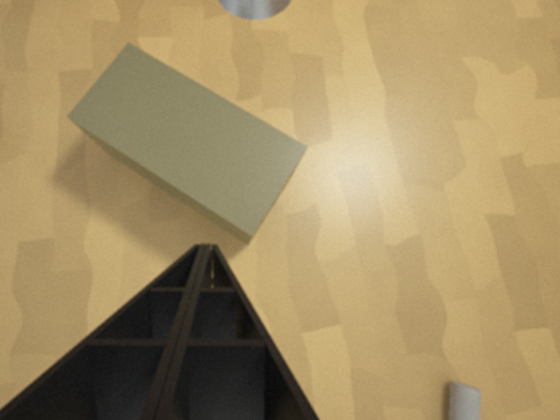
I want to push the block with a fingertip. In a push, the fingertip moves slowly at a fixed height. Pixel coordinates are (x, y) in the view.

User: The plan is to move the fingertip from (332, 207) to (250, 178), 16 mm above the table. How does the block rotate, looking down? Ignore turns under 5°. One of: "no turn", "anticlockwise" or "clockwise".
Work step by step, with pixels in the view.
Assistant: In the view, it goes mostly left.
The center of mass is at (192, 151). Projected to the push's height, it's at (196, 159).
The push's line passes through the center of mass.
Pushing left, through the center of mass, slides it with almost no turn.
Answer: no turn
